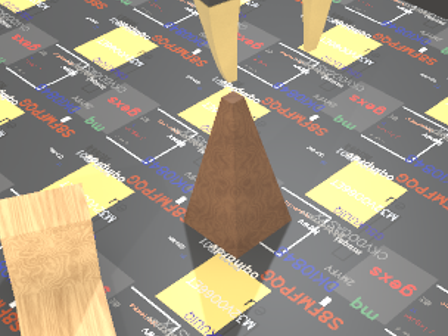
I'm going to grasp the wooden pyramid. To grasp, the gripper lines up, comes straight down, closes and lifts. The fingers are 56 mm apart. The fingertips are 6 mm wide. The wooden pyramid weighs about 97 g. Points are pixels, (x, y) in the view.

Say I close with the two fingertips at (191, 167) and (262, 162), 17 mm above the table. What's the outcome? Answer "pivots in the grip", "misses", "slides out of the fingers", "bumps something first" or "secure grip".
misses
